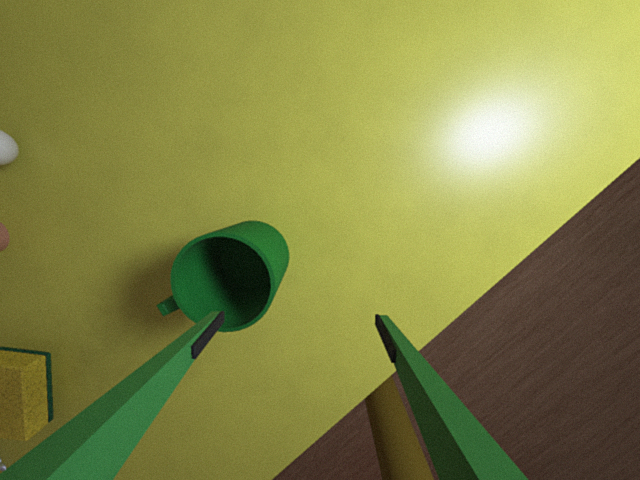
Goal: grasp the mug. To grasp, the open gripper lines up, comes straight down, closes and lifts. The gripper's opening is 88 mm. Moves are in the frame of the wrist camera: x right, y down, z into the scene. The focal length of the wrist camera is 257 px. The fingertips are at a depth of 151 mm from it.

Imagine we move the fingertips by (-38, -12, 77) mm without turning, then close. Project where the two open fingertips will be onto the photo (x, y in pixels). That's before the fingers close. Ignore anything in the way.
(214, 276) and (313, 279)

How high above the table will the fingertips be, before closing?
85 mm

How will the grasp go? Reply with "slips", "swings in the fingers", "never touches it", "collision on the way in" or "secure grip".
secure grip

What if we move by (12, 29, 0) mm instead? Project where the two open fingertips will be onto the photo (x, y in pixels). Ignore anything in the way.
(244, 364) and (394, 367)

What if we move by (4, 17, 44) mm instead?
(251, 322) and (367, 324)
